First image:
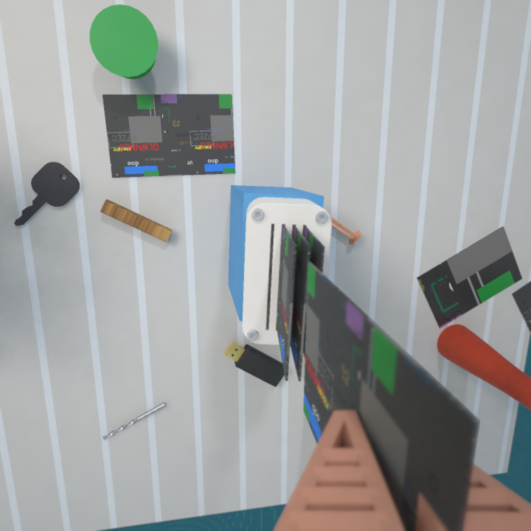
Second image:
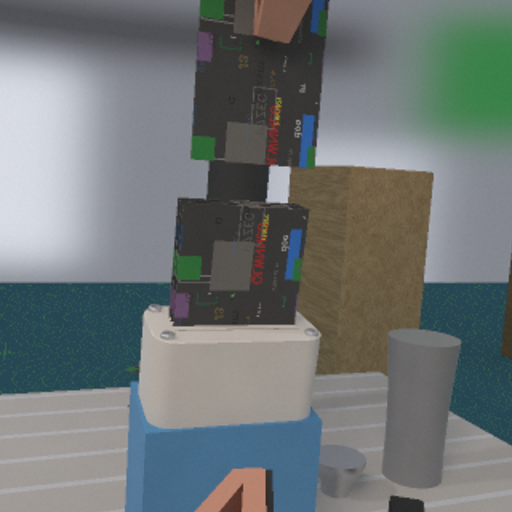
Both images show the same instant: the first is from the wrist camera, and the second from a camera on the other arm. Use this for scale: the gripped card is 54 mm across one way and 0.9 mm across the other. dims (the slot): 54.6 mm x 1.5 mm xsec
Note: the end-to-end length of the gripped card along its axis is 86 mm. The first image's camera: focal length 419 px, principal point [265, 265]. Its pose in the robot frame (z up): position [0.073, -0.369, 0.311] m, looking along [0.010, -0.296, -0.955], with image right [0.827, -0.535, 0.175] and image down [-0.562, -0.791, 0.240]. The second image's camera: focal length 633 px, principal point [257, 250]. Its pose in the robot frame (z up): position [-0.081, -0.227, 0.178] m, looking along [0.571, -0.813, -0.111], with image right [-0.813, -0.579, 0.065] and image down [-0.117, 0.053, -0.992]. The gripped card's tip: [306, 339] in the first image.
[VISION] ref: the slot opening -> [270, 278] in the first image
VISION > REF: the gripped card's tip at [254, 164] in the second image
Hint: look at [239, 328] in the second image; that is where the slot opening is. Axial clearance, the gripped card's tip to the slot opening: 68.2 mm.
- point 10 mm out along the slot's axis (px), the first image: [271, 284]
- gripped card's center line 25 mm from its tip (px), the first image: [328, 376]
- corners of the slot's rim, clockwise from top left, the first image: [271, 225], [274, 225], [269, 328], [266, 328]
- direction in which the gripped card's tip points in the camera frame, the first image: [-0.15, -0.24, 0.96]
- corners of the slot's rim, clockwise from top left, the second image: [176, 329], [296, 327], [297, 328], [177, 330]
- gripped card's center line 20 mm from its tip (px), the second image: [258, 114]
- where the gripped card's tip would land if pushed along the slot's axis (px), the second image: [237, 321]
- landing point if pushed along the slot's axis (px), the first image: [288, 283]

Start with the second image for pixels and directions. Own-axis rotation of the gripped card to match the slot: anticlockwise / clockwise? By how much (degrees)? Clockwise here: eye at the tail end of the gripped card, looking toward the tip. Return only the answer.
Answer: 2 deg clockwise

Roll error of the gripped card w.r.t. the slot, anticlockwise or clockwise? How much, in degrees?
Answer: 2 deg anticlockwise

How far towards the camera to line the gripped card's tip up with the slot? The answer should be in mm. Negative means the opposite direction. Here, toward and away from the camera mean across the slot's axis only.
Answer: 9.2

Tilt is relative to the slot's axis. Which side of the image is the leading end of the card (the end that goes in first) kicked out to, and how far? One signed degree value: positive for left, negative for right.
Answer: -2°

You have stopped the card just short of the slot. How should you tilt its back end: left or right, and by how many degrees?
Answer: Right, 2°

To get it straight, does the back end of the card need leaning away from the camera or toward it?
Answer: Toward the camera

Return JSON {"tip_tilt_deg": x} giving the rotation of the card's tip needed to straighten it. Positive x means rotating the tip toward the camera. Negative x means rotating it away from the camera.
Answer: {"tip_tilt_deg": -6}

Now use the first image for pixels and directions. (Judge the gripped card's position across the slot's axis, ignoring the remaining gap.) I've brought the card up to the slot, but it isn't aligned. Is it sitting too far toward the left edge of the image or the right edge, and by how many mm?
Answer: The right edge, 7.9 mm
